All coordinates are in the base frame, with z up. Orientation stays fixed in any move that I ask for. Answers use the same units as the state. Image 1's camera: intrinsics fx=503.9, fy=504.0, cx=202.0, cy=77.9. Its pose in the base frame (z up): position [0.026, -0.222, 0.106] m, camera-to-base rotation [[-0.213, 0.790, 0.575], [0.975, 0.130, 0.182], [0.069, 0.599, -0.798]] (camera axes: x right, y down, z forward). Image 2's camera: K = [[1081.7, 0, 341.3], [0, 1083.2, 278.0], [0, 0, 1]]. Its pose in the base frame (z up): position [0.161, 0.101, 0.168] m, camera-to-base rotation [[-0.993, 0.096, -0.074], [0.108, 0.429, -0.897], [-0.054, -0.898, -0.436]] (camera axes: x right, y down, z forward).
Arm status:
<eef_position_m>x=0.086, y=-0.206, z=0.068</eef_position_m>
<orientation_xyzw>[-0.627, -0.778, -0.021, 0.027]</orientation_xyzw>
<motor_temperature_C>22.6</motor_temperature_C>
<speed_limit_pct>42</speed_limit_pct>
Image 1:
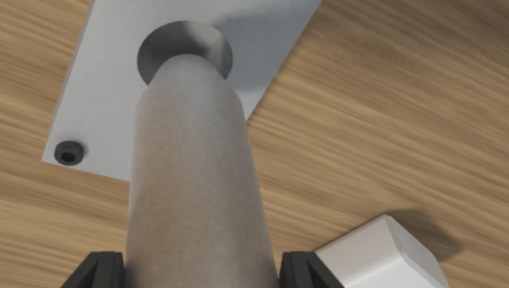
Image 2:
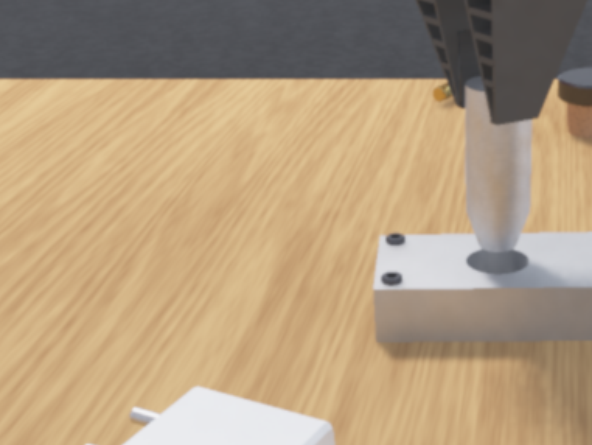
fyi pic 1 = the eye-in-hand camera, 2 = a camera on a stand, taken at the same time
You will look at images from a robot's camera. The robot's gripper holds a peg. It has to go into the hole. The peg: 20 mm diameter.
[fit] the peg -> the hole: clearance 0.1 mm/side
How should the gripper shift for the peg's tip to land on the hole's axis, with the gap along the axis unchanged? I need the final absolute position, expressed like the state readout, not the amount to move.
x=0.086, y=-0.206, z=0.068
